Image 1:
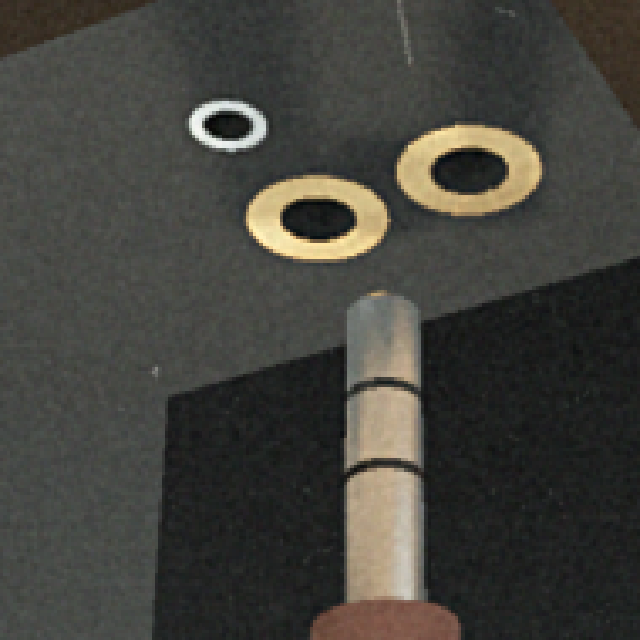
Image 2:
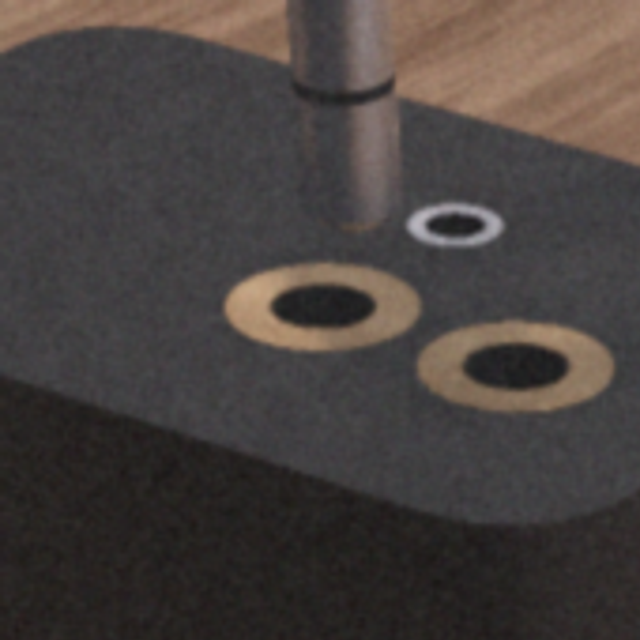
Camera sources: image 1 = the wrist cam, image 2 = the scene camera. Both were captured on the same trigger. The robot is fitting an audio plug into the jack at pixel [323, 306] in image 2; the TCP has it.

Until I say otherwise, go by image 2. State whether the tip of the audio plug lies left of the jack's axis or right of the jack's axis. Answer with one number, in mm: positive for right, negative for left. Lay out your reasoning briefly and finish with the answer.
Tip at [353, 215], jack at [323, 306]
Gap along the axis ≈ 9.0 mm
Pushed straight in, it lands at [357, 343]
Its miss has a component of 32.9 px right
Scale that way ≈ 15.71 px/mm
Offset = 32.9 / 15.71 = 2.1 mm
=> 2.1
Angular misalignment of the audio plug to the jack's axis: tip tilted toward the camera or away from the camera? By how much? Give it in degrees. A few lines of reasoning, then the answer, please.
If it were straight, the audio plug would be seen about 65° from end-on
It's seen about 64° from end-on
Its back end leans 65 - 64 = 1° toward the camera, so its tip points away from the camera
=> Away, 1°
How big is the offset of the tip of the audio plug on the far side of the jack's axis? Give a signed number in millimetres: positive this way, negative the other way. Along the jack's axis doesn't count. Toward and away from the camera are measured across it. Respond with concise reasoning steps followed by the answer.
Image 2: tip at [353, 215], jack at [323, 306]
Image 1: tip at [383, 305], jack at [318, 219]
Let g be the gap along the axis, d the offset away from image 2's camera, and s the offset to the right in image 2
s ≈ 2.1 mm
In image 2 it looks 5.7 mm out along the axis: 0.9 g + 0.44 d = 5.7
In image 1 it looks 5.8 mm across the axis (right is positive): -0.92 d + 0.39 s = 5.8
Solving: g = 9.0 mm, d = -5.4 mm
=> -5.4
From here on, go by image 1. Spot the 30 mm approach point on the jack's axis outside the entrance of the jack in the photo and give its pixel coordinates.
[312, 518]
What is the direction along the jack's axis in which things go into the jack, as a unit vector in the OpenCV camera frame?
[-0.05, -0.83, 0.56]
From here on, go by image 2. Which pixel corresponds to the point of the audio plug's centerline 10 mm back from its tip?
[343, 69]
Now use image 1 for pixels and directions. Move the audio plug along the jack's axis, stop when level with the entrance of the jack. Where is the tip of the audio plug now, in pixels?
[383, 221]
